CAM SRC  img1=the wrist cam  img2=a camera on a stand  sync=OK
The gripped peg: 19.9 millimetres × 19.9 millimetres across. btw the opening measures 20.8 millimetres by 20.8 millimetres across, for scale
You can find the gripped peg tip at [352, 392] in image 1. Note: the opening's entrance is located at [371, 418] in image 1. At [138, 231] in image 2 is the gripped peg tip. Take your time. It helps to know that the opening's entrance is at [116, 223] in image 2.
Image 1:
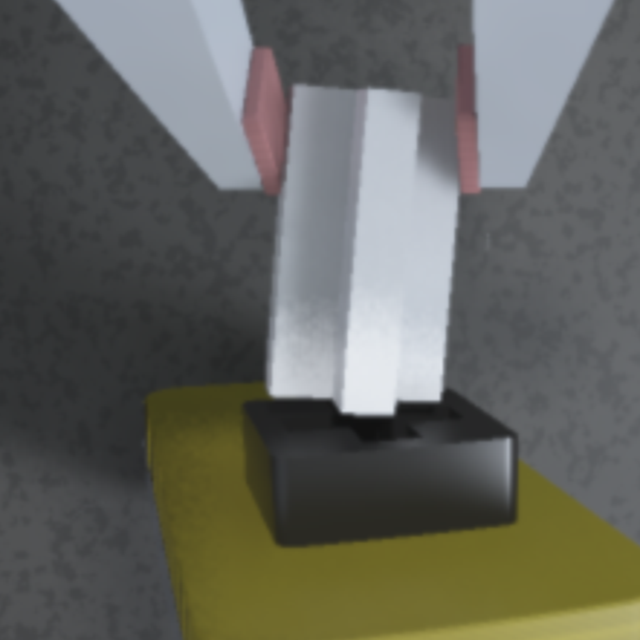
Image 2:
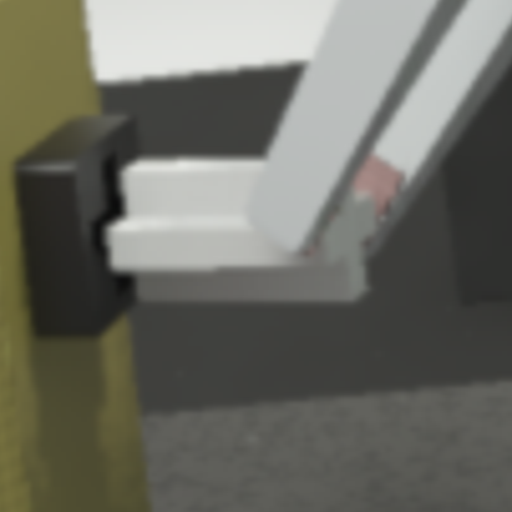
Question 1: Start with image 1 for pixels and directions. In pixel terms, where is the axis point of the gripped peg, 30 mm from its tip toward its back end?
[373, 137]

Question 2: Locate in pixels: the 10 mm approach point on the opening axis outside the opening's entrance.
[369, 334]

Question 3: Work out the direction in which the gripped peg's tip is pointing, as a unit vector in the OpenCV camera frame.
[-0.09, 0.99, 0.11]

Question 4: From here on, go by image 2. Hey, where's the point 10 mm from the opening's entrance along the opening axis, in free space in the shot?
[177, 221]

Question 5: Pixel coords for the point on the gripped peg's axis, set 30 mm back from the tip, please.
[319, 229]

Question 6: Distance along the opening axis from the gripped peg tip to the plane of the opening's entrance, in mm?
3 mm

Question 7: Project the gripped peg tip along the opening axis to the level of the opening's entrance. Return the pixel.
[121, 232]

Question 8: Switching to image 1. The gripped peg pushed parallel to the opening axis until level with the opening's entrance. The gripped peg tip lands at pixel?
[352, 415]

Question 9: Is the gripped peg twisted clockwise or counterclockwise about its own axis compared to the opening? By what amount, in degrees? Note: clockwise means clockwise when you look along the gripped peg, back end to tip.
clockwise, 2 deg

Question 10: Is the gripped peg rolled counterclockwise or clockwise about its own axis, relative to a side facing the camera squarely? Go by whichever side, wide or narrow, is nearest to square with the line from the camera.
counterclockwise

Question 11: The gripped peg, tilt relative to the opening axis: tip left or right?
left

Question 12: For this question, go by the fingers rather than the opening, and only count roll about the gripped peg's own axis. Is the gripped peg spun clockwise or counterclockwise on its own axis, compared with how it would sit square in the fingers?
counterclockwise

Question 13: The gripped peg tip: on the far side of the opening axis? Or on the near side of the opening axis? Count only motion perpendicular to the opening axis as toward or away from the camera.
far side

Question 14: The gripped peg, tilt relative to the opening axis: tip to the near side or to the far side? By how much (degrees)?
0 deg

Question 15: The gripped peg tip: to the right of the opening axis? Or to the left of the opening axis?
left

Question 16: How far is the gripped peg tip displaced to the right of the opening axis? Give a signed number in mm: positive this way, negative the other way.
-2
